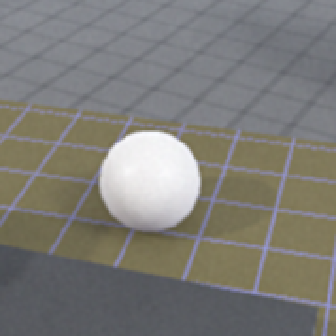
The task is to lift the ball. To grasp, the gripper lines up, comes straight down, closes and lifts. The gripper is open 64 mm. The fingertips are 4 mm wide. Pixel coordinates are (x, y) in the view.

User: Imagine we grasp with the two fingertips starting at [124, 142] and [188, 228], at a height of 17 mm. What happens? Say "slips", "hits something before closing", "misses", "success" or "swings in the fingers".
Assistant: success
